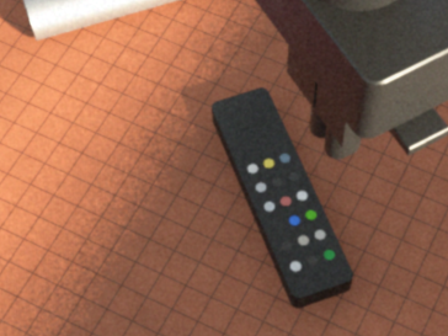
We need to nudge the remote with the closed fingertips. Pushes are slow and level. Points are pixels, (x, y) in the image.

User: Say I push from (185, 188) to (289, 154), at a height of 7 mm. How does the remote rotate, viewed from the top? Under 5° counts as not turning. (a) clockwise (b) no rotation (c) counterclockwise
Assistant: a
